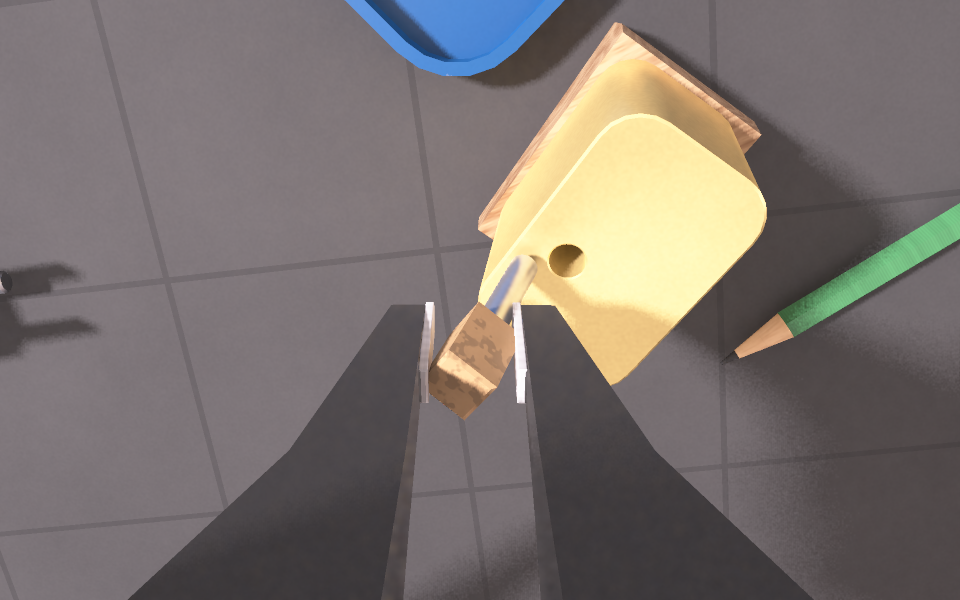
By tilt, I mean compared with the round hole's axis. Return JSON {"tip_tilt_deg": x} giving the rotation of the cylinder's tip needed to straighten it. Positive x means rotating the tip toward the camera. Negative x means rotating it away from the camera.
{"tip_tilt_deg": -3}
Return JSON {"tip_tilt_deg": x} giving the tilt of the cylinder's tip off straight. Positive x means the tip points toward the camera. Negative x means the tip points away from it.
{"tip_tilt_deg": 3}
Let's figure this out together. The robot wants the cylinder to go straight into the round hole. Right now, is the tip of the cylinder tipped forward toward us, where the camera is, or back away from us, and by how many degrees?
Forward toward us, 3 degrees.
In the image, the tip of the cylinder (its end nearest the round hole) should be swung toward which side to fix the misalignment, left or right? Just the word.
left
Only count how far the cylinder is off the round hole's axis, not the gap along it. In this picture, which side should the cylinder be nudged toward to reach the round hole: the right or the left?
It should be nudged toward the right.
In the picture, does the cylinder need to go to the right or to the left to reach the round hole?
It needs to go to the right.
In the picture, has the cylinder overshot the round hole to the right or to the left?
It has overshot to the left.
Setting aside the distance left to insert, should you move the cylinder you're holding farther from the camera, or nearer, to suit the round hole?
Nearer
